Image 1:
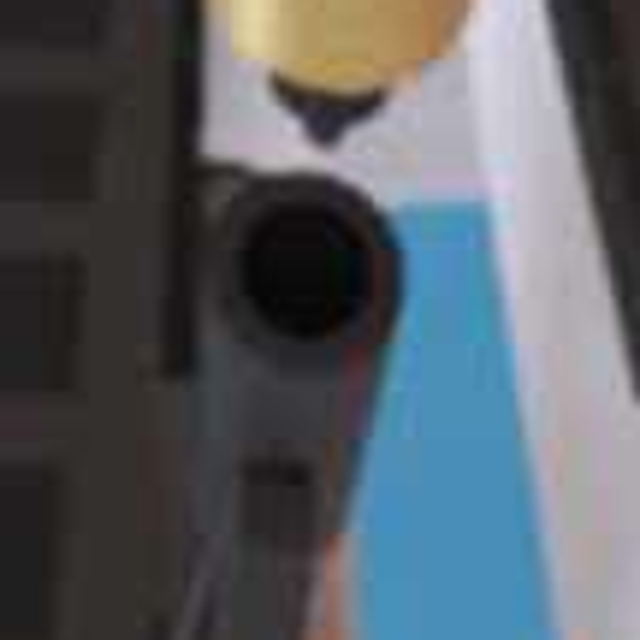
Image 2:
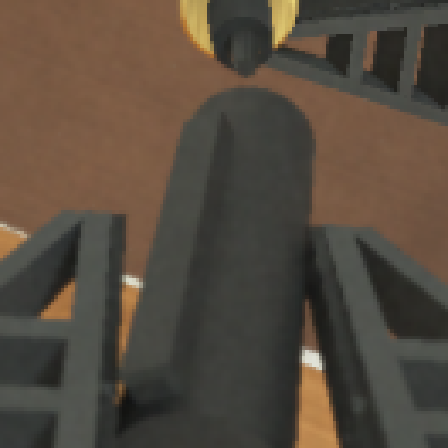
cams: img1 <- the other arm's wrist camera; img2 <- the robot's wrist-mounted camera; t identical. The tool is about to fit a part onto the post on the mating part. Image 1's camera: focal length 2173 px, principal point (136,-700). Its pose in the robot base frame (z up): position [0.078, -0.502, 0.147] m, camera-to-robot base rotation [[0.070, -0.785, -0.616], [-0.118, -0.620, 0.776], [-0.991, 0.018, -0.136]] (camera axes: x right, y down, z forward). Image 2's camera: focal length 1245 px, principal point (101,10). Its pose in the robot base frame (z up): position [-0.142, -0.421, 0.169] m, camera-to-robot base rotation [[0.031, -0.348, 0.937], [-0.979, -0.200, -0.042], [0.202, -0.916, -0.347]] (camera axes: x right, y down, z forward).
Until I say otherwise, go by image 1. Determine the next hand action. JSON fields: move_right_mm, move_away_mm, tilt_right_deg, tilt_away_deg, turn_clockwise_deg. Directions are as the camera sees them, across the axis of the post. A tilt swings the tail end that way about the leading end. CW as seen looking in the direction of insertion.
{"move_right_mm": 0.2, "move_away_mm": -0.5, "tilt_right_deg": 1, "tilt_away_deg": -8, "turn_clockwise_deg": 0}
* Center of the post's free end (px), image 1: (323,131)
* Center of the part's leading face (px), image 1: (305,268)
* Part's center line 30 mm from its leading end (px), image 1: (280,432)
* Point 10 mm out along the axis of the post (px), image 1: (313,230)
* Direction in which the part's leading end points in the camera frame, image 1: [0.00, -0.69, -0.73]
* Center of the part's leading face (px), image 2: (250,142)
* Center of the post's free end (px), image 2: (246,67)
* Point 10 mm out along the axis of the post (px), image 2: (252,116)
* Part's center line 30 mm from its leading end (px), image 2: (217,357)
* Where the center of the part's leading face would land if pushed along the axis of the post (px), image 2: (241,66)
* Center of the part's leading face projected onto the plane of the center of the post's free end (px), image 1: (319,121)
